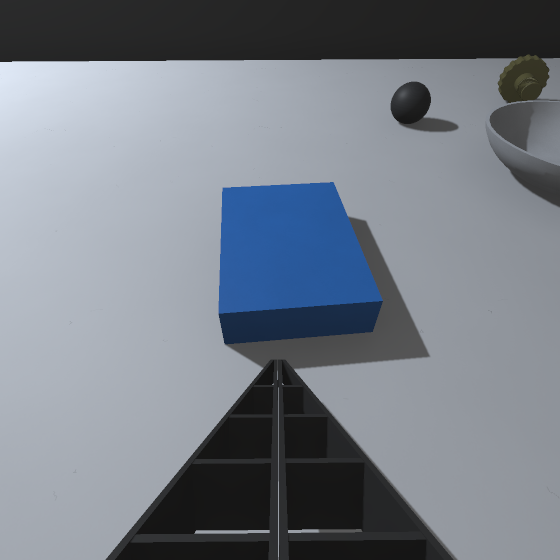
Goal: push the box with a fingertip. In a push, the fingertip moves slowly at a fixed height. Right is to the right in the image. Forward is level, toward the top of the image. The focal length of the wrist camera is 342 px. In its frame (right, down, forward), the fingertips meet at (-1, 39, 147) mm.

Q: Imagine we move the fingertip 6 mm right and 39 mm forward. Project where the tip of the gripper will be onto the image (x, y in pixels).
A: (289, 301)

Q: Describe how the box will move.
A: It slides along with almost no turn.

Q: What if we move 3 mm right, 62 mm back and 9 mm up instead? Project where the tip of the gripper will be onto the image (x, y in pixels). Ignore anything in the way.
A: (286, 548)

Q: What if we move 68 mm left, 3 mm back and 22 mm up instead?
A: (99, 347)

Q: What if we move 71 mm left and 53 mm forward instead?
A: (145, 282)
